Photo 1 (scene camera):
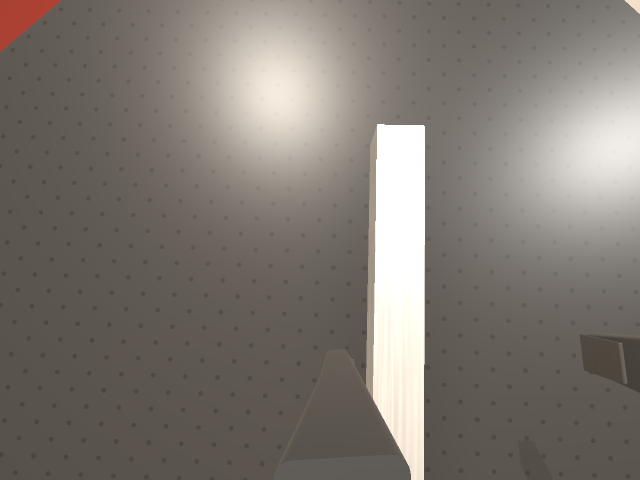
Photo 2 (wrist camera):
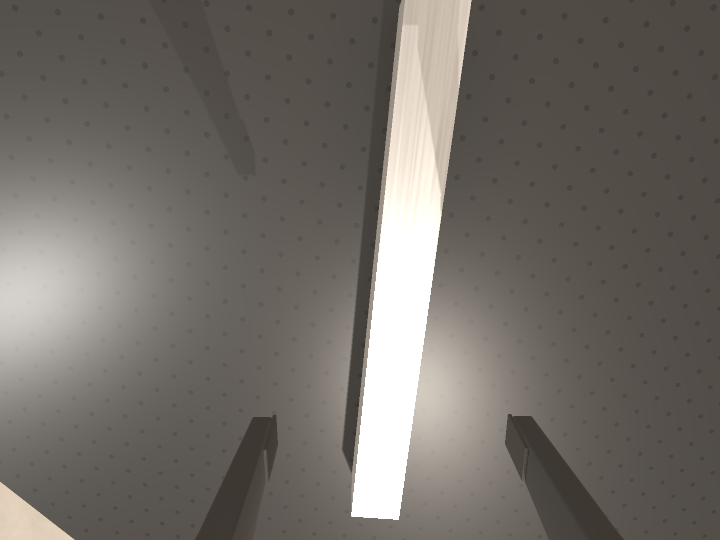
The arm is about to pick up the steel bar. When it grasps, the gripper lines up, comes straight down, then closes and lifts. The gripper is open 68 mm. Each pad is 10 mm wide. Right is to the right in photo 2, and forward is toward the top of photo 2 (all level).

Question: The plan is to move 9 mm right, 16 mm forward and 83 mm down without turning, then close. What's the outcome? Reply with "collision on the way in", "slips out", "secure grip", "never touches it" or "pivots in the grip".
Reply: secure grip

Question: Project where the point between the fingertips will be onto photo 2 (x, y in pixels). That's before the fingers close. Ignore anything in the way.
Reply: (400, 286)

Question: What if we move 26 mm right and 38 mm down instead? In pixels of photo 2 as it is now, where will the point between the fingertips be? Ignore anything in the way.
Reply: (454, 366)

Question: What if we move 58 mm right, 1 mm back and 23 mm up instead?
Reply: (626, 487)

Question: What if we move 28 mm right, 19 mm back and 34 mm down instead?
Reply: (457, 416)

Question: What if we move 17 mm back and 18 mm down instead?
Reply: (387, 439)
